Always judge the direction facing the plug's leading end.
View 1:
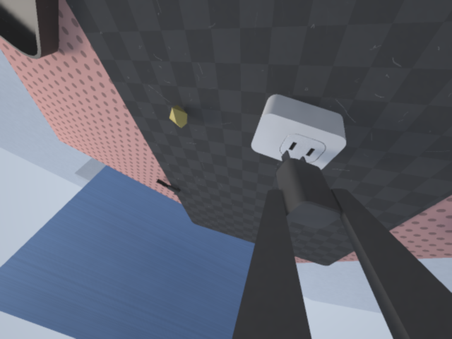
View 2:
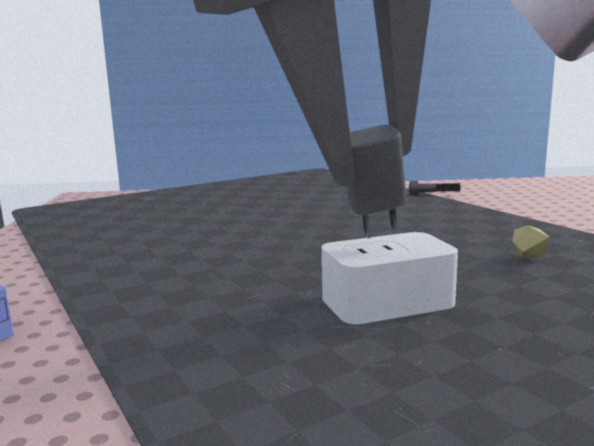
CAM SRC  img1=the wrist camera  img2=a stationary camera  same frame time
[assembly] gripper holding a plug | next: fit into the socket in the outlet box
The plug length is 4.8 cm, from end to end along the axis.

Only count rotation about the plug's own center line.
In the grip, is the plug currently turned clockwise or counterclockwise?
counterclockwise
